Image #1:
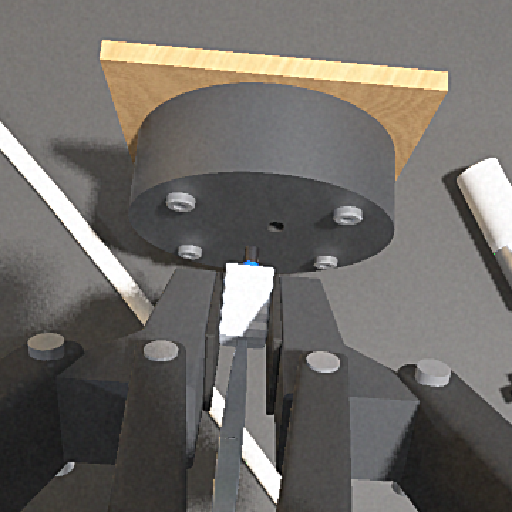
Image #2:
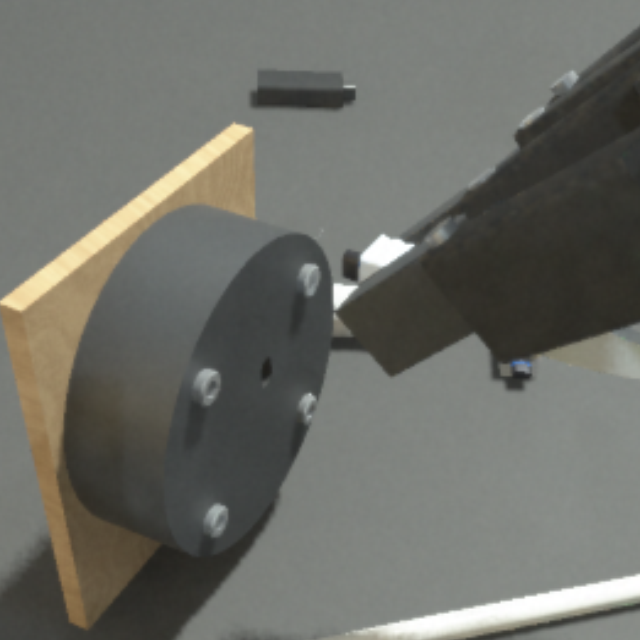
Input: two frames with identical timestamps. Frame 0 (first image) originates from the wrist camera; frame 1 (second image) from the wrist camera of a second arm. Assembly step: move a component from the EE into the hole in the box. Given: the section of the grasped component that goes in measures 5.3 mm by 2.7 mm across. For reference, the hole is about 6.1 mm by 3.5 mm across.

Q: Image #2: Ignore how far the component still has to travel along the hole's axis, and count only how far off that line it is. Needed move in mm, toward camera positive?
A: -26.5 mm
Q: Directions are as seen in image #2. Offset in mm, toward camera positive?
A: 26.5 mm
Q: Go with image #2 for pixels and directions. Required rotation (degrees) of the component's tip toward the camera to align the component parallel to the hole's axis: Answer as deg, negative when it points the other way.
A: 2
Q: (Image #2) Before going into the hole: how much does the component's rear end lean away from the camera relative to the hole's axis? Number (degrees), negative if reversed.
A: -2
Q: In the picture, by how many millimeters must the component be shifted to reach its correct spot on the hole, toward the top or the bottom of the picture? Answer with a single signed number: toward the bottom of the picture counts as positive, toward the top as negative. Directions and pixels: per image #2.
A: +23.1 mm
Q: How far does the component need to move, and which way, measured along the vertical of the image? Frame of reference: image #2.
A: 23.1 mm toward the bottom
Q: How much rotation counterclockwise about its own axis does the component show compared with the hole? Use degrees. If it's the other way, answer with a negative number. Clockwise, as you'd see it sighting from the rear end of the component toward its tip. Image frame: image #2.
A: 0
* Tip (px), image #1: (252, 250)
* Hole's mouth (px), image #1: (275, 227)
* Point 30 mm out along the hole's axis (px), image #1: (268, 345)
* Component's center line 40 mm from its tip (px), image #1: (228, 469)
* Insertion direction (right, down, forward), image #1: [0.06, -0.97, 0.24]
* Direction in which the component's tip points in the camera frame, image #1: [0.10, -0.96, 0.26]
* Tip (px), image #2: (345, 263)
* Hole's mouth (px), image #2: (266, 372)
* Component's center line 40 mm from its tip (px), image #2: (570, 335)
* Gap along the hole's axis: 18.9 mm
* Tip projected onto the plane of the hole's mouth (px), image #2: (246, 232)
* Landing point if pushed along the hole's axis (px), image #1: (258, 158)
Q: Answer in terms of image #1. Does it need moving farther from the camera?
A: Yes.
